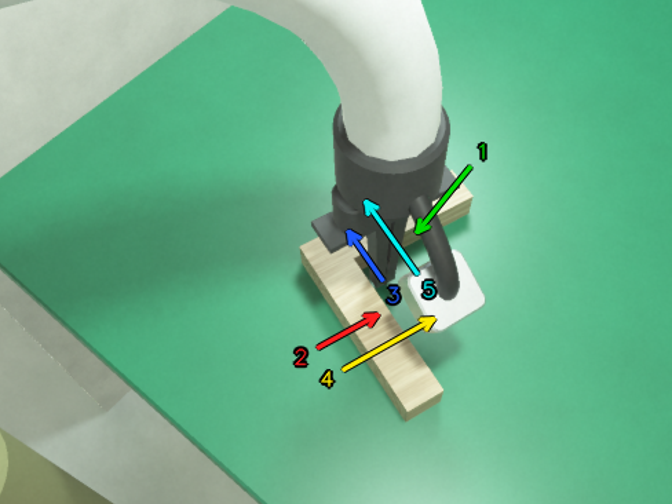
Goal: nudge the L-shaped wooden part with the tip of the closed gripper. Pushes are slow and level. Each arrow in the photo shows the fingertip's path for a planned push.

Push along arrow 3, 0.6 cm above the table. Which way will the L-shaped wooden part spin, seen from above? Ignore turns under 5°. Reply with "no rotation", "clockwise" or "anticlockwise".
no rotation
